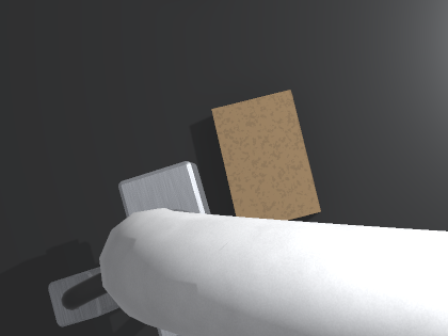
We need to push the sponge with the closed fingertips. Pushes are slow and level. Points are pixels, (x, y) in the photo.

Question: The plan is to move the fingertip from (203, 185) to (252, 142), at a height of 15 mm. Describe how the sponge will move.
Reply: It slides, and turns clockwise by about 20° (seen from above).
